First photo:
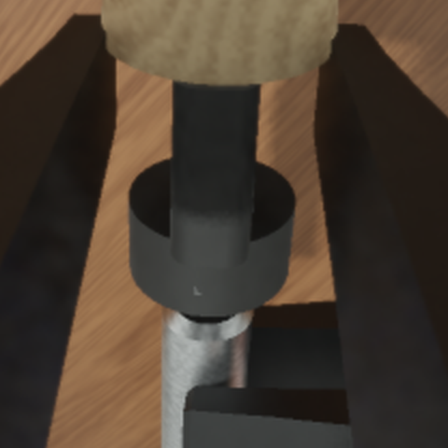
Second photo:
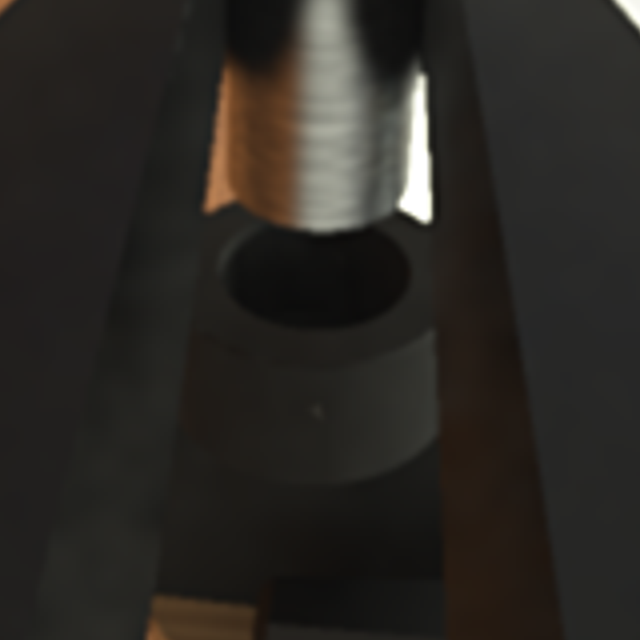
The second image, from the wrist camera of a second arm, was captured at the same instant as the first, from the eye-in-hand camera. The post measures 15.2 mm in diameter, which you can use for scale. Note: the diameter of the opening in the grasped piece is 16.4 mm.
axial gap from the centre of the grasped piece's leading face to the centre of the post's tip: 7.9 mm
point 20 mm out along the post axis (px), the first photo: x=211, y=203
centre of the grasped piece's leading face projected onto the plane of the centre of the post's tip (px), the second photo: x=318, y=193
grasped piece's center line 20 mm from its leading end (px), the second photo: x=307, y=434
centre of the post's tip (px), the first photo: x=207, y=301
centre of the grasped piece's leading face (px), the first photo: x=209, y=265
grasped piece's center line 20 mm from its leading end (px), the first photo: x=213, y=159
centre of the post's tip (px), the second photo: x=318, y=193
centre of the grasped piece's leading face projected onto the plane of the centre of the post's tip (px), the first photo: x=207, y=301
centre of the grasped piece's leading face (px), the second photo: x=315, y=268
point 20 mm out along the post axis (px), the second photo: x=310, y=372
